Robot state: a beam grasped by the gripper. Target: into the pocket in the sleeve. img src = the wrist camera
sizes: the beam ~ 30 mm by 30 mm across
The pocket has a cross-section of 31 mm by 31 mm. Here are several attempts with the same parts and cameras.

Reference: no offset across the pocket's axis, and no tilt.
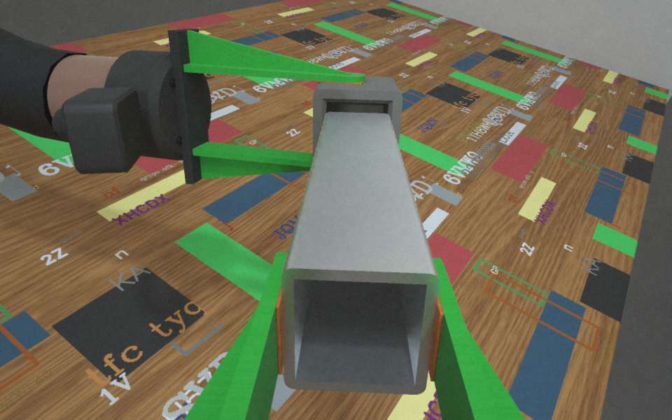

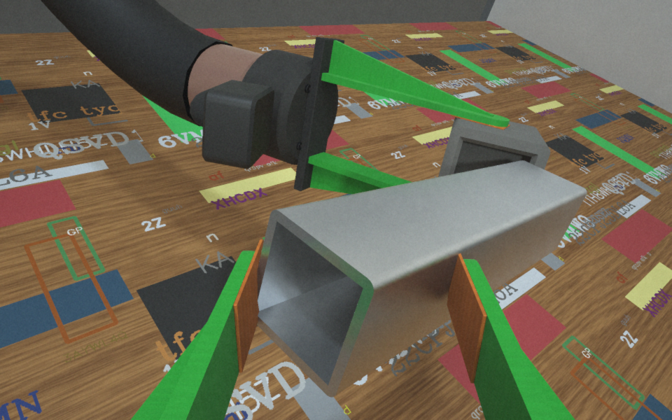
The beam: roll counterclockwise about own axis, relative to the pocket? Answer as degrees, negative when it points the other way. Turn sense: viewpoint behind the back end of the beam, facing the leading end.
-6
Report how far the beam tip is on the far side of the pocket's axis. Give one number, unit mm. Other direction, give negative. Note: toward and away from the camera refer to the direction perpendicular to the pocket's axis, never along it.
10.0
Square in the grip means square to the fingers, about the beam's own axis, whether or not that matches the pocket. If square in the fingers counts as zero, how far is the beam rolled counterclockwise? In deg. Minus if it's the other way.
-18
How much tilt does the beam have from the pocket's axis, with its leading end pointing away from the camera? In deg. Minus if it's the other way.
15
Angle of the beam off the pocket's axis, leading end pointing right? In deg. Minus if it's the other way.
23

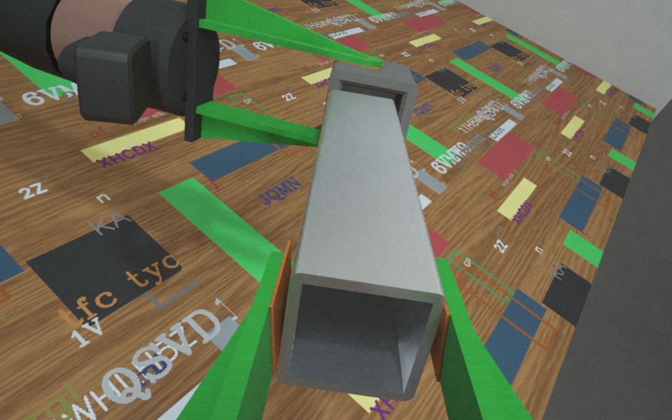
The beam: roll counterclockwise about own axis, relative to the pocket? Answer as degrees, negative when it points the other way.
1
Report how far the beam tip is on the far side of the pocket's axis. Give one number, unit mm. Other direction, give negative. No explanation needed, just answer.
-3.8
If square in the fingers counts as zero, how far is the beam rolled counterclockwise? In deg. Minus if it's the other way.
-8
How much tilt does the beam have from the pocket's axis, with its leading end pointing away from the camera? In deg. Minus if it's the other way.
-1
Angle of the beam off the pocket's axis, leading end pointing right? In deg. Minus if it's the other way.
-1

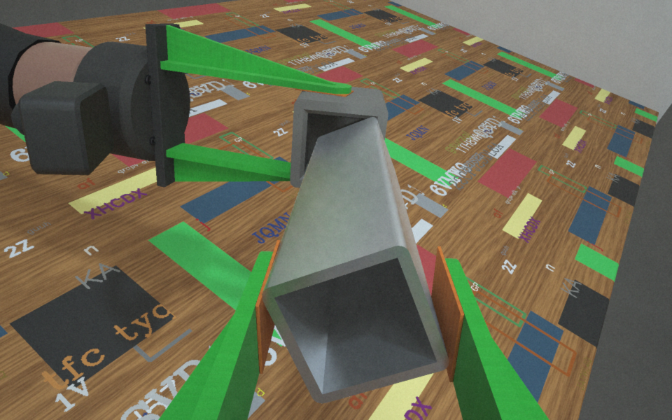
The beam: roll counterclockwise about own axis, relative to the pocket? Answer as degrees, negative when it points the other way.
27
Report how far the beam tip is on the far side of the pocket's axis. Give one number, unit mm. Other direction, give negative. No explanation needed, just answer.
2.1
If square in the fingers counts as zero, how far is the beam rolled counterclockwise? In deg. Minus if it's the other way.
23
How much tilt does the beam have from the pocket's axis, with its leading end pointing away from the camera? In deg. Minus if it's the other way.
3
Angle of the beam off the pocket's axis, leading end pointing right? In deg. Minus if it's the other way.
0

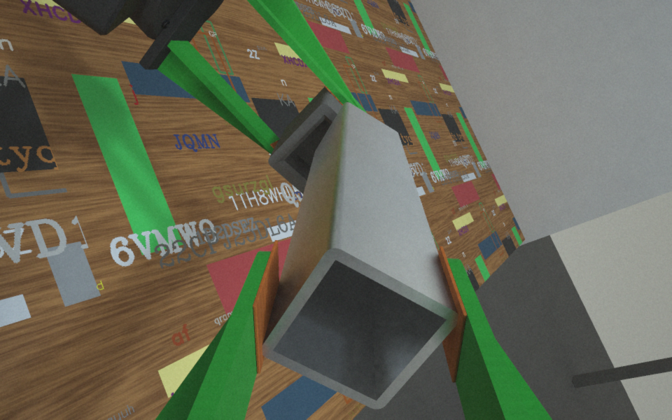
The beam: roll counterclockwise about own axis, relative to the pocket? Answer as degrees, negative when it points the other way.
13
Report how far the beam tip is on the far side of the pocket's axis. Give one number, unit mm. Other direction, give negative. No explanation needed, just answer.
-16.1
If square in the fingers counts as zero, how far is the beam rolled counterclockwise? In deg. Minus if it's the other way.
-30
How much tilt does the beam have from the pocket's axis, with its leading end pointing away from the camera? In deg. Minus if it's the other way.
5
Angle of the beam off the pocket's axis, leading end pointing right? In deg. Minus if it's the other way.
-1

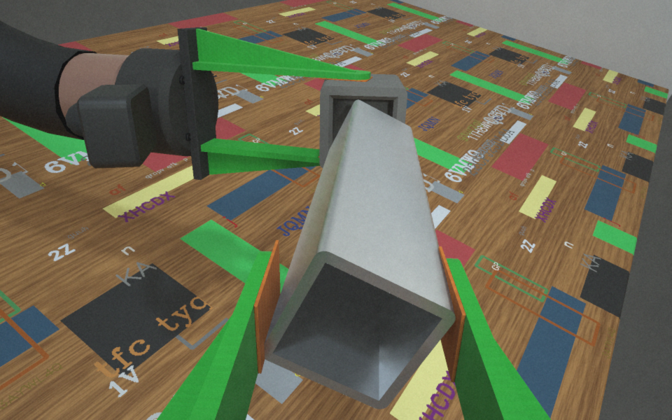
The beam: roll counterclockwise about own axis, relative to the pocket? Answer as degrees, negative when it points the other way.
-25
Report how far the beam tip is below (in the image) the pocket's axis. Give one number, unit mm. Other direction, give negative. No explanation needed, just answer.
-1.0
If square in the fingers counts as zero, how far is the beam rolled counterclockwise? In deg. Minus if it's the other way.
-25
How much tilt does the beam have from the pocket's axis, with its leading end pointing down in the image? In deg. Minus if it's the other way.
-1
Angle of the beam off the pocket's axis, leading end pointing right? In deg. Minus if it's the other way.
3

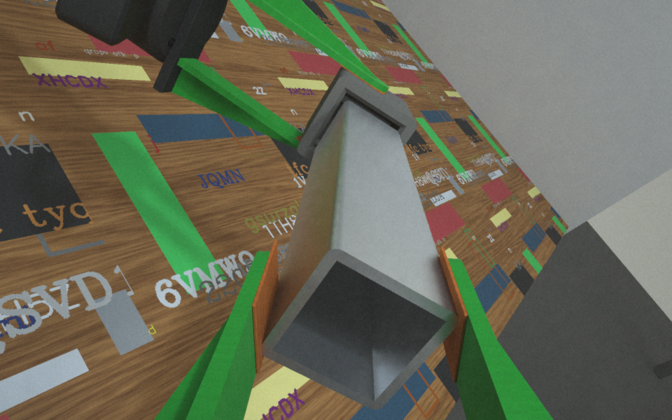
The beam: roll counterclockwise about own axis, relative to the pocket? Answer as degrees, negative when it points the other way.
0
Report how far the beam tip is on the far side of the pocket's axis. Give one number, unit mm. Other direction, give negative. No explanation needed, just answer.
0.2
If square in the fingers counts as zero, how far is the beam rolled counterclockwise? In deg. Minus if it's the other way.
-30
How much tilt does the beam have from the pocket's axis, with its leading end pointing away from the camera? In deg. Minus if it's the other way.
0
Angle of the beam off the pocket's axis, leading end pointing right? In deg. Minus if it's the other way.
0
